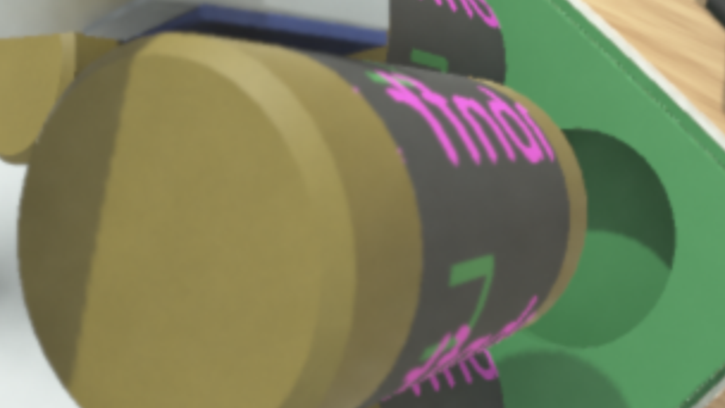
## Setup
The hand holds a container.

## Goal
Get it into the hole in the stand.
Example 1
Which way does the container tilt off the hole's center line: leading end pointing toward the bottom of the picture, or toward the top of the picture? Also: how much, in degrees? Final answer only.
5° up
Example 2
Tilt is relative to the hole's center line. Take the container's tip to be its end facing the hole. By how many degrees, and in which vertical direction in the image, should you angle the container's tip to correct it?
5° down
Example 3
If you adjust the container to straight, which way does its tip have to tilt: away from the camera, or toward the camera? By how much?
Toward the camera, 8 degrees
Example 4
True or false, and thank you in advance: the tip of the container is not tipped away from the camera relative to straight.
False
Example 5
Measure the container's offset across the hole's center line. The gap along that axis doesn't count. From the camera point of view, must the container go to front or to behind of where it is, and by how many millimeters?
To front, 1.0 mm
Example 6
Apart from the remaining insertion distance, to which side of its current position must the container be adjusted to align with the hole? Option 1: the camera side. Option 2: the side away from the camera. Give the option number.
1
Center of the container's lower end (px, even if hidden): [463, 210]
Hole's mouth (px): [570, 238]
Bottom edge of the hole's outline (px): [567, 349]
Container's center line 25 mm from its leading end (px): [387, 222]
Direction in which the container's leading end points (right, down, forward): [0.48, -0.02, 0.88]
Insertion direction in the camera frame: [0.60, 0.06, 0.80]
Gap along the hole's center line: 37.5 mm
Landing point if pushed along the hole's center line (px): [566, 215]
